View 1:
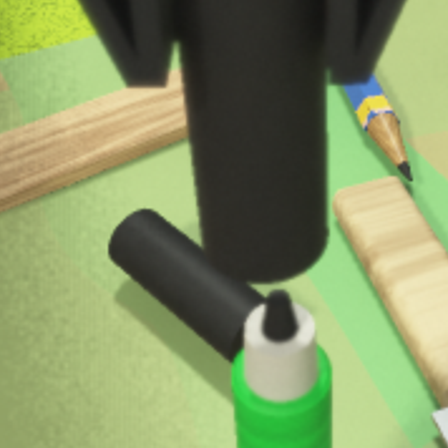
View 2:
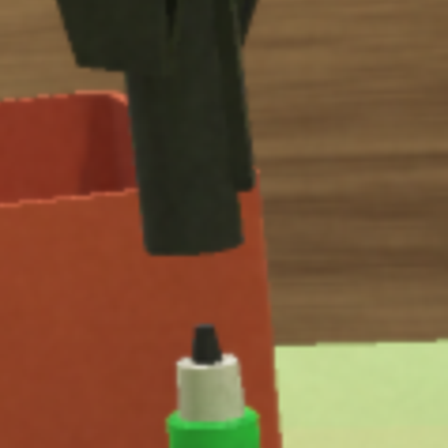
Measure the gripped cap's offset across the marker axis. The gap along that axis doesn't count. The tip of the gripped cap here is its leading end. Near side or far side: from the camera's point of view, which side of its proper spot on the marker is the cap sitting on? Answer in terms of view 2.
Far side

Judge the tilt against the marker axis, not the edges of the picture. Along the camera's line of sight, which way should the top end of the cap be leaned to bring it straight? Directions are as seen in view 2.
Toward the camera

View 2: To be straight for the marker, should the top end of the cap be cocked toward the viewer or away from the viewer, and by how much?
Toward the viewer, 2°

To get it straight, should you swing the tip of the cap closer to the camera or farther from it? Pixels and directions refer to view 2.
farther
